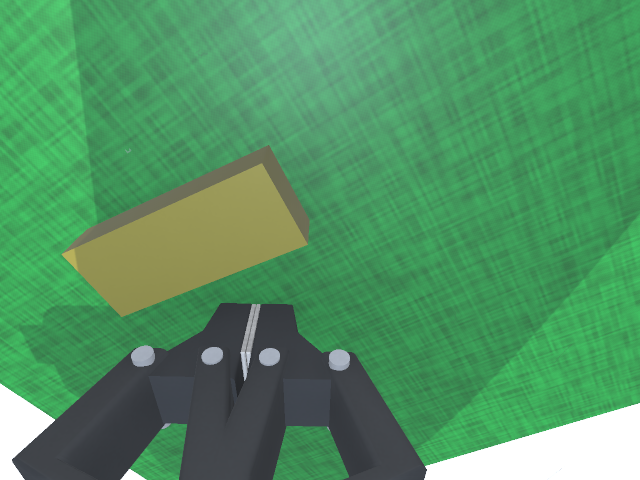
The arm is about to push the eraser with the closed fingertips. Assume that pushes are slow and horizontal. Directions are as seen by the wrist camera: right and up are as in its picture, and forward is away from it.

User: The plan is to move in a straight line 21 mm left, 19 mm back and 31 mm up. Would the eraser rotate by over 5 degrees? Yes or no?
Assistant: Yes

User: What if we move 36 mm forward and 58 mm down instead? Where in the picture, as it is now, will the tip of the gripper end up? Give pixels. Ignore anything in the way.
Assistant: [273, 462]
